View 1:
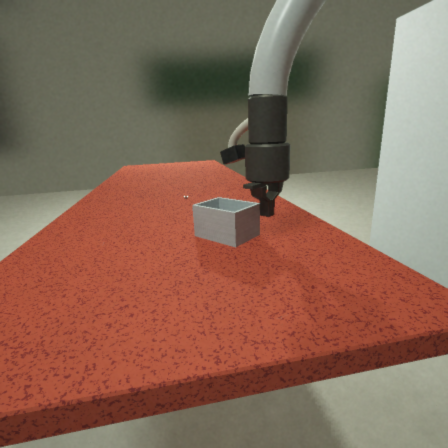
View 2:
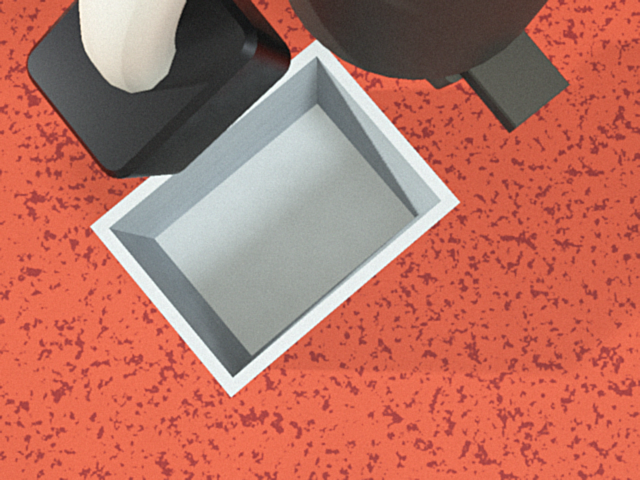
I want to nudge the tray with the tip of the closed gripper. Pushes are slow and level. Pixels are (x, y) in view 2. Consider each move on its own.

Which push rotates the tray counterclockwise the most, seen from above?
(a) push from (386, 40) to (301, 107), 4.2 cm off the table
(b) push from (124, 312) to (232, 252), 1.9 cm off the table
(a)

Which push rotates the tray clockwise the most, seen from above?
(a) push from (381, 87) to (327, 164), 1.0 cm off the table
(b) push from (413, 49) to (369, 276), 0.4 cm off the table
(b)

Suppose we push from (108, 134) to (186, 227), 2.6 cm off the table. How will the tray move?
It slides, and turns counterclockwise by about 25° (seen from above).

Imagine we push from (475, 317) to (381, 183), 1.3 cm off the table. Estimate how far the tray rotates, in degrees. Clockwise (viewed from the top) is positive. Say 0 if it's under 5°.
-43
